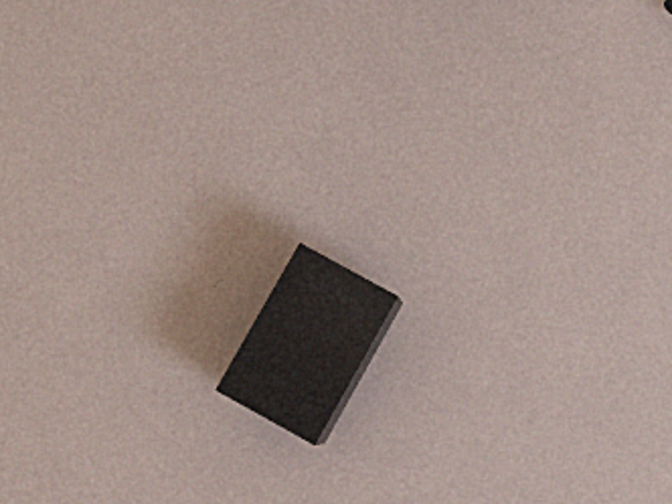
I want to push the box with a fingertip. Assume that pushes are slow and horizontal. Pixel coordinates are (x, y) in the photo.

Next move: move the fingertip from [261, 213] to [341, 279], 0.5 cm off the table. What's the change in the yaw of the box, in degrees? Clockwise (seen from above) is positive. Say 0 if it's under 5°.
21
